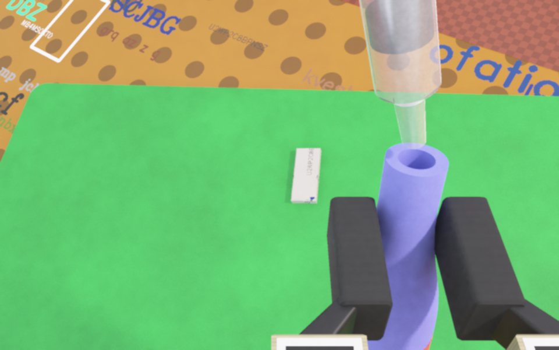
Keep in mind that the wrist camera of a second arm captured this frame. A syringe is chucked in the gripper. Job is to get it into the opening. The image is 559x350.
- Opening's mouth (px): [416, 158]
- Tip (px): [414, 141]
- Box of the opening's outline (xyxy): [397, 149, 435, 169]
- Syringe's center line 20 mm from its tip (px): [403, 56]
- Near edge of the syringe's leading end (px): [413, 149]
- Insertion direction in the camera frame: [-0.02, 0.82, 0.57]
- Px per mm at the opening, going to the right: 4.8
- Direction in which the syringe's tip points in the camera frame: [0.26, 0.73, 0.63]
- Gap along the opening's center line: 5 mm
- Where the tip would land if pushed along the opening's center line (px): [410, 161]
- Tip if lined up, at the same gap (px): [420, 139]
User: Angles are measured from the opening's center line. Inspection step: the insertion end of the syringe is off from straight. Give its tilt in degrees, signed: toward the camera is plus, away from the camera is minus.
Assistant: -11°
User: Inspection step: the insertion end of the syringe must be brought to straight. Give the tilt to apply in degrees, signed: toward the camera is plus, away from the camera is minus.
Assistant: 11°
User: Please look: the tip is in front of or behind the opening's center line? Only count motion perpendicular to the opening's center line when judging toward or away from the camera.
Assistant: In front
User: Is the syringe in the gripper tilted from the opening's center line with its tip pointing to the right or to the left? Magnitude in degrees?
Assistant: 13° right
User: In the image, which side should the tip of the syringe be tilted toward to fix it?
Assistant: Left
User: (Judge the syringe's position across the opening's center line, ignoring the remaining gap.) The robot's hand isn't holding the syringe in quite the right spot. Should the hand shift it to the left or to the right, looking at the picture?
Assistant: It should shift it to the right.
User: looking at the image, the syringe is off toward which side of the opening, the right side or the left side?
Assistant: the left side
